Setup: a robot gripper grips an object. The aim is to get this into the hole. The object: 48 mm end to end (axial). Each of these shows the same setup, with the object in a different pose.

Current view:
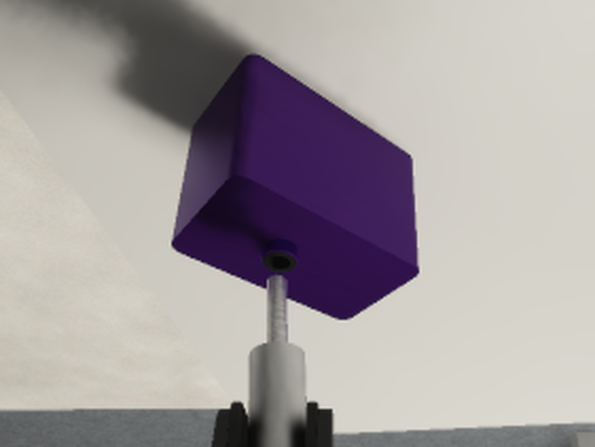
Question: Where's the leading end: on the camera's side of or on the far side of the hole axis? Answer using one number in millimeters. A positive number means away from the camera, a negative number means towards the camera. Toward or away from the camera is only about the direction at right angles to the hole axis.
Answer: -1.4

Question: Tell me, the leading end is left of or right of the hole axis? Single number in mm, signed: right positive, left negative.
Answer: -0.3
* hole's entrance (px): (279, 262)
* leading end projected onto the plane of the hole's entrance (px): (278, 258)
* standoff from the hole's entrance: 5.3 mm

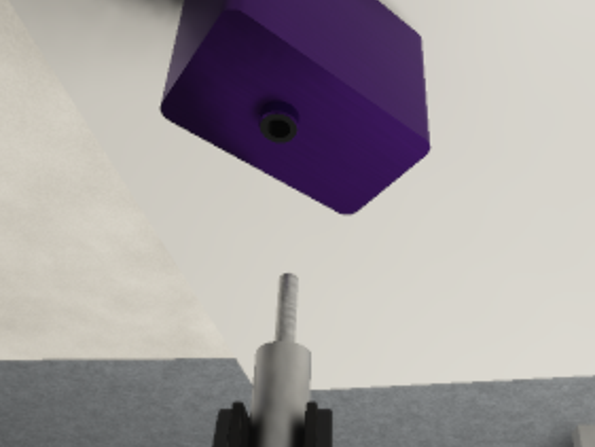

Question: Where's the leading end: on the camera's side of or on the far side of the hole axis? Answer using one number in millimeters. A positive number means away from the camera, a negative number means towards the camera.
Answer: 19.0

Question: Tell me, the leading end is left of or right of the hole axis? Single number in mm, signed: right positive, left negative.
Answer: 4.2
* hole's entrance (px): (278, 128)
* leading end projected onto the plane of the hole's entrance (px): (294, 198)
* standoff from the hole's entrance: 20.9 mm

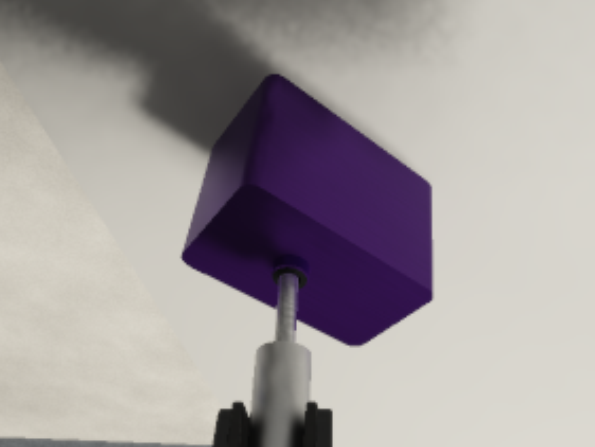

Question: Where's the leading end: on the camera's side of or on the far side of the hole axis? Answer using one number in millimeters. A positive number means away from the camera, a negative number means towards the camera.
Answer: -1.0

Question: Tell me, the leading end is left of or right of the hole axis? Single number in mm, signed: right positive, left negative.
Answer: -0.2
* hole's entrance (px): (289, 278)
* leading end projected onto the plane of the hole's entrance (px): (289, 275)
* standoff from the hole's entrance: 0.3 mm

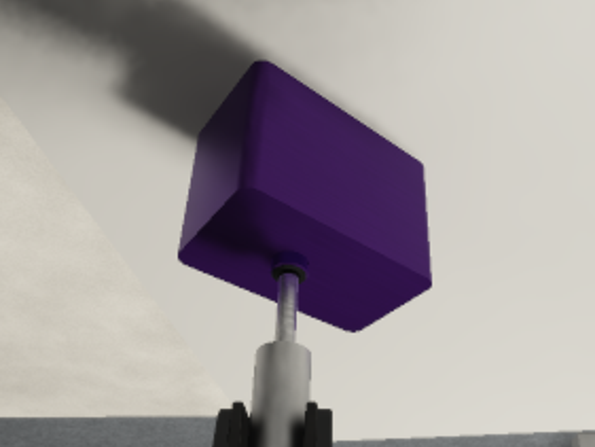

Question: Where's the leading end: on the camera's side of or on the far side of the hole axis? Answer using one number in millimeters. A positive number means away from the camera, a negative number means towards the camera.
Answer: 0.0

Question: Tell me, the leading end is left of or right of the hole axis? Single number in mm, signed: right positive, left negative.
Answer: 0.0
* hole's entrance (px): (289, 275)
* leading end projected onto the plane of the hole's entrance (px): (289, 275)
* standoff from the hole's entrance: 0.3 mm

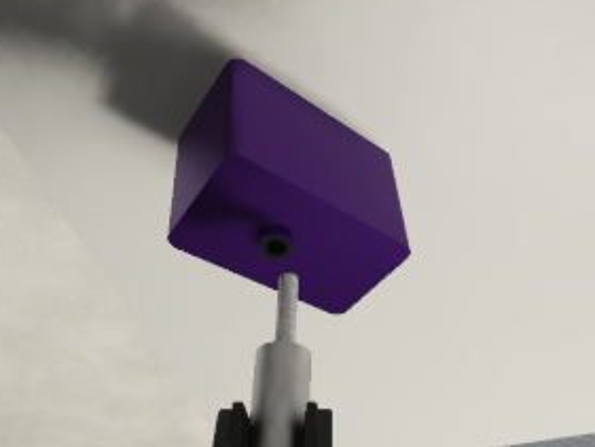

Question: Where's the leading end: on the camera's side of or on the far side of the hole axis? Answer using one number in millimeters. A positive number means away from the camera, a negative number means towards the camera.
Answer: -1.7

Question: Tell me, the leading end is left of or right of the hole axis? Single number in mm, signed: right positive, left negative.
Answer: 2.5
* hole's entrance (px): (275, 247)
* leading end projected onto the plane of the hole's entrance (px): (287, 241)
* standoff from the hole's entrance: 10.0 mm

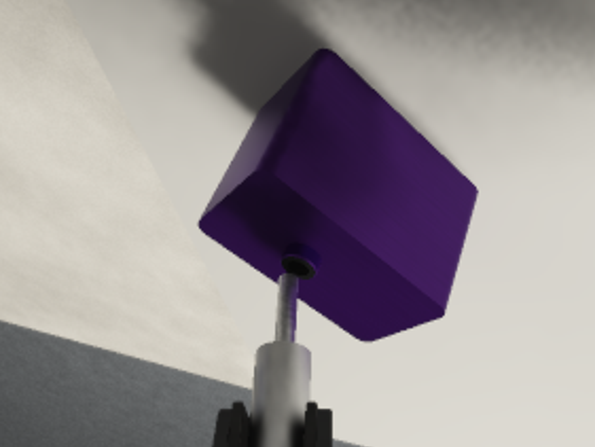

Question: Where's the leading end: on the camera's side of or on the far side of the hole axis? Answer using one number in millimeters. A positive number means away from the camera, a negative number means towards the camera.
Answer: 3.5

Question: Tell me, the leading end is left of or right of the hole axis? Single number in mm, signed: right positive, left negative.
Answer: -1.0
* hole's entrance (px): (298, 268)
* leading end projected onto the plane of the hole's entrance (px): (289, 274)
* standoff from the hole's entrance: 0.6 mm
